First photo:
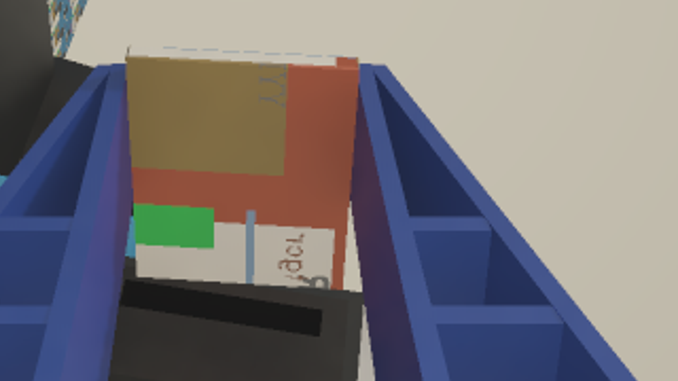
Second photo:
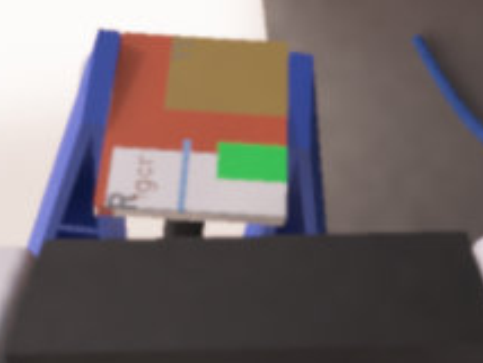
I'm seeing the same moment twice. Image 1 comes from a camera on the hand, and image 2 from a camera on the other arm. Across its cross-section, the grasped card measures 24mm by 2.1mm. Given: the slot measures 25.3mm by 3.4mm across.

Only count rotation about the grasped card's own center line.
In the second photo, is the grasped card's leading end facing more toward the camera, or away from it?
Toward
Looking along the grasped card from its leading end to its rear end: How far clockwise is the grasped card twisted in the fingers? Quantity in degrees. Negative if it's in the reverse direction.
-4.2
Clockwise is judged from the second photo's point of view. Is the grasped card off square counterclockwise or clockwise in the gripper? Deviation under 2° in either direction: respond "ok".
Counterclockwise
